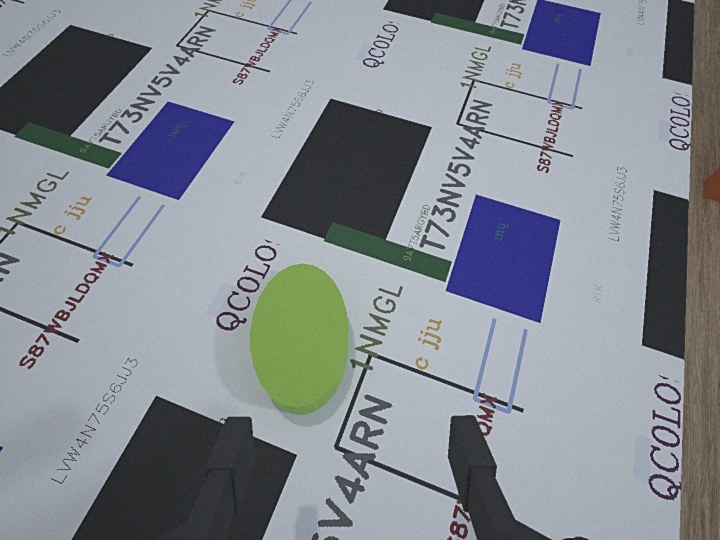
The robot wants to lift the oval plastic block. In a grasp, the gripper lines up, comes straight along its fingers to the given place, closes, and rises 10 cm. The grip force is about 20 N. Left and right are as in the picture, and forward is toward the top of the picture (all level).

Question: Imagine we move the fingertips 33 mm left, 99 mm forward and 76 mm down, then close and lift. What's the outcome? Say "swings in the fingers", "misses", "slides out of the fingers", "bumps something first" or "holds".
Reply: holds

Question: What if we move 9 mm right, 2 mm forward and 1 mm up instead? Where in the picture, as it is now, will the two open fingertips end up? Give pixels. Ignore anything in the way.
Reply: (277, 431) and (471, 430)

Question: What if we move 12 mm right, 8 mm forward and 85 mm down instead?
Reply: (306, 441) and (438, 440)

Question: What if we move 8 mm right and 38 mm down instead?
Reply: (288, 448) and (450, 446)

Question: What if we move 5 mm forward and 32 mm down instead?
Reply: (269, 433) and (433, 432)

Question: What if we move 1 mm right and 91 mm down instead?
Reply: (287, 457) and (418, 456)

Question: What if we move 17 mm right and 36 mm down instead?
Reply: (307, 447) and (470, 446)

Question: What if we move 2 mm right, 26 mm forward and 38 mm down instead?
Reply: (280, 390) and (433, 389)

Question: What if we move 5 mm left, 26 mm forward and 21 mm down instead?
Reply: (258, 381) and (423, 381)
